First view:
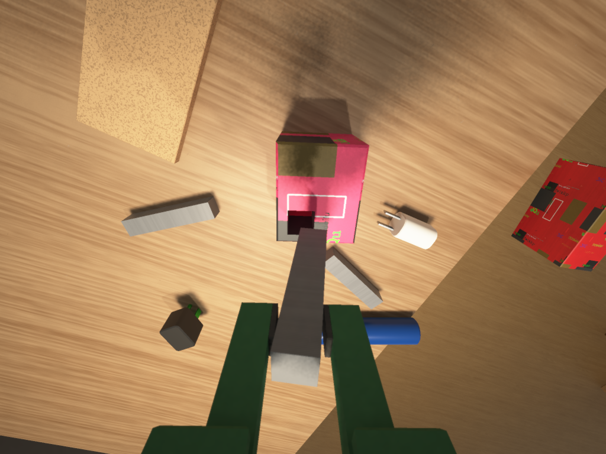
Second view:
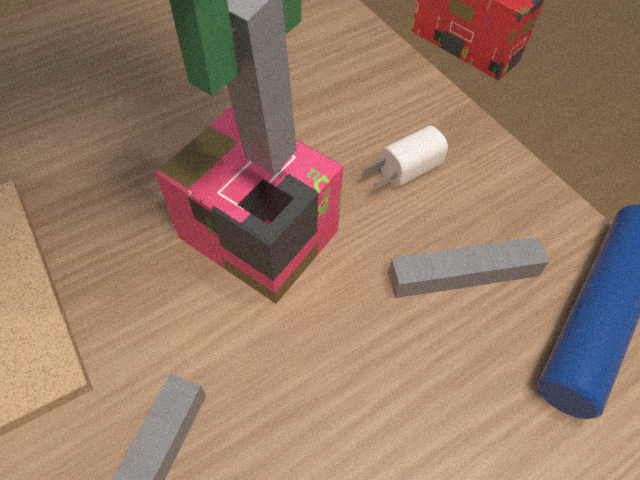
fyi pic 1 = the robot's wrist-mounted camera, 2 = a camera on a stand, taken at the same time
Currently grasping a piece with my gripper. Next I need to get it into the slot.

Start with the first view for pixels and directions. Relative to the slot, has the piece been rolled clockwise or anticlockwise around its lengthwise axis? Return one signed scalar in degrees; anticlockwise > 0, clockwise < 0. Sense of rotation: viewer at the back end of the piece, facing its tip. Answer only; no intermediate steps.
0
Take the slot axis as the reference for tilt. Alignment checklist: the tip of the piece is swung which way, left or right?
right
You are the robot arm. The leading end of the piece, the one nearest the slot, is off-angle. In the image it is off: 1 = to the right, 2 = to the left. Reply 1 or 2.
1
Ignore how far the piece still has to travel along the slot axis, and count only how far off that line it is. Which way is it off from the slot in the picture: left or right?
Right
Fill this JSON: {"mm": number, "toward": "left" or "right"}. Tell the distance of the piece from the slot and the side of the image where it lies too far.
{"mm": 8.0, "toward": "right"}
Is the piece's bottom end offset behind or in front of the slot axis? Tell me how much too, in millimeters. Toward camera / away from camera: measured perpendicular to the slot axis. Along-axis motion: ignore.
0.3 mm in front
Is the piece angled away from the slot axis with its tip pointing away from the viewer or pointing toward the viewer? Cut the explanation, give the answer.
toward
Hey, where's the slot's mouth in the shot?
[300, 223]
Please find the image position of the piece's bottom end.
[313, 240]
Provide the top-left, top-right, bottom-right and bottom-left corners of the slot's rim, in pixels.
[287, 210], [315, 211], [313, 235], [287, 234]
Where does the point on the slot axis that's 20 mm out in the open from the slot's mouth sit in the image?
[300, 235]
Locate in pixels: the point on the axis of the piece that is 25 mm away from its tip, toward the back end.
[309, 262]
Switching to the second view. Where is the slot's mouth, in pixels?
[265, 201]
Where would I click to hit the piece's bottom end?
[271, 154]
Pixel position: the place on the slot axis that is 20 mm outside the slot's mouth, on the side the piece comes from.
[263, 175]
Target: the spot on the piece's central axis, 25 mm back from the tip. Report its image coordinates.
[265, 119]
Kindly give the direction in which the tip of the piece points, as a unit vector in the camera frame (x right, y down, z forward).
[0.02, 0.44, 0.90]
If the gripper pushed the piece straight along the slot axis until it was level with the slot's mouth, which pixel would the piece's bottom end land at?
[274, 190]
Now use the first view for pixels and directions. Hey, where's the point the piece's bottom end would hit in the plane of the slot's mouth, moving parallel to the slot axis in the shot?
[311, 222]
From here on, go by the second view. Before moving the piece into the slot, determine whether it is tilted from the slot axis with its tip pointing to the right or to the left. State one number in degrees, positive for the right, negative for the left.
3
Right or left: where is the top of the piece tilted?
left
